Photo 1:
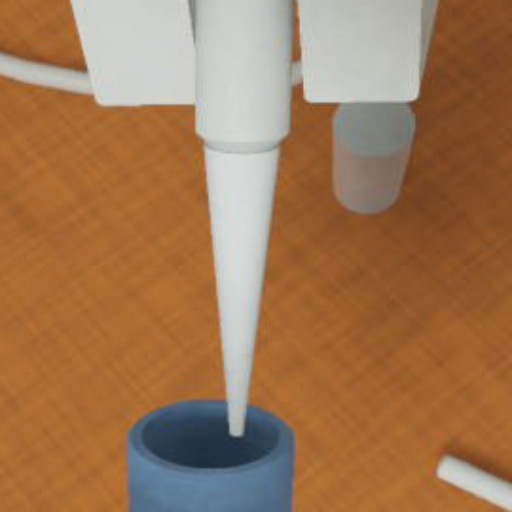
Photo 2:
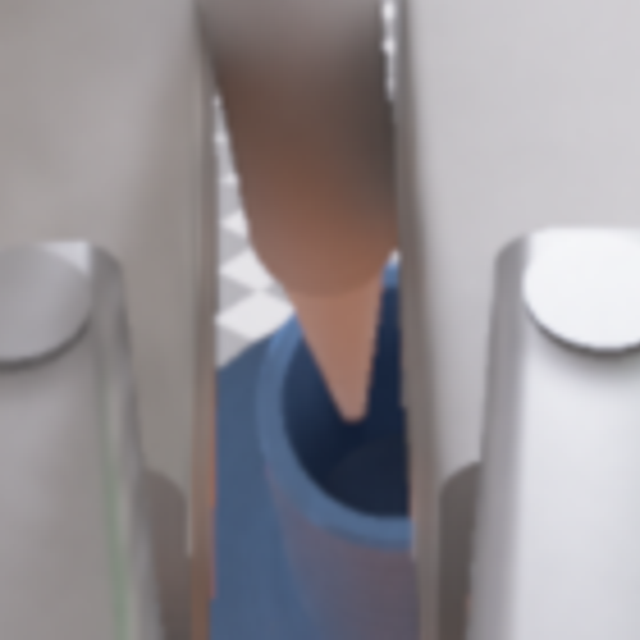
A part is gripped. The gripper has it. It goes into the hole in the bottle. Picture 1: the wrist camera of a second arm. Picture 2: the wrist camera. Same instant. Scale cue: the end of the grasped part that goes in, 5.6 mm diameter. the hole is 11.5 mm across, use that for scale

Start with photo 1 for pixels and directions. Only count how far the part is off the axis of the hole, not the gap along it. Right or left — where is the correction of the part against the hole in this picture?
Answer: Left
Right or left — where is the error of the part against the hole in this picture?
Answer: Right
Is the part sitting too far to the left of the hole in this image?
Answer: No
